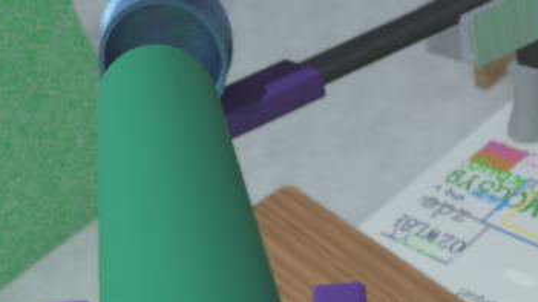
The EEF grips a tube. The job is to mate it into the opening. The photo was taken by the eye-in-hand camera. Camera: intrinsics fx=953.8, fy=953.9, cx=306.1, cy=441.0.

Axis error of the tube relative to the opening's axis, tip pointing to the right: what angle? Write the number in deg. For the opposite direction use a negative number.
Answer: -6
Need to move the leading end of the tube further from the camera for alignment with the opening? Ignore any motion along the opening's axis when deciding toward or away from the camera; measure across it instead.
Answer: No
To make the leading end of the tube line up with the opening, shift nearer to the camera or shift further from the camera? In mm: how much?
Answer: Nearer, 2.3 mm
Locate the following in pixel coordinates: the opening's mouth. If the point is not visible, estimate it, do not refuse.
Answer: (163, 66)
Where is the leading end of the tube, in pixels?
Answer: (158, 107)
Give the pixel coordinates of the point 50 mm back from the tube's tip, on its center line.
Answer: (173, 204)
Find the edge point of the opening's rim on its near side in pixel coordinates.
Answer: (173, 5)
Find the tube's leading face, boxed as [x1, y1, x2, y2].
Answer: [96, 44, 219, 166]
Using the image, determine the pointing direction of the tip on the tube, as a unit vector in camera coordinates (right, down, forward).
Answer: [-0.17, -0.61, 0.77]
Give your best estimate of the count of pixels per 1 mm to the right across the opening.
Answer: 4.4
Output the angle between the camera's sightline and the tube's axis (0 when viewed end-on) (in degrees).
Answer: 19 degrees
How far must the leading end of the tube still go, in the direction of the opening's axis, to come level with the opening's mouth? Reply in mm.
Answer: 22.3 mm
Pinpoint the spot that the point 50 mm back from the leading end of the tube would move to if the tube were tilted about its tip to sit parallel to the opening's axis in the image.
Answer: (144, 200)
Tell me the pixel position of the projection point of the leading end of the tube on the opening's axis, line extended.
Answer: (158, 96)
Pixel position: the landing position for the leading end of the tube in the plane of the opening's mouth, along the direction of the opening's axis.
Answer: (163, 77)
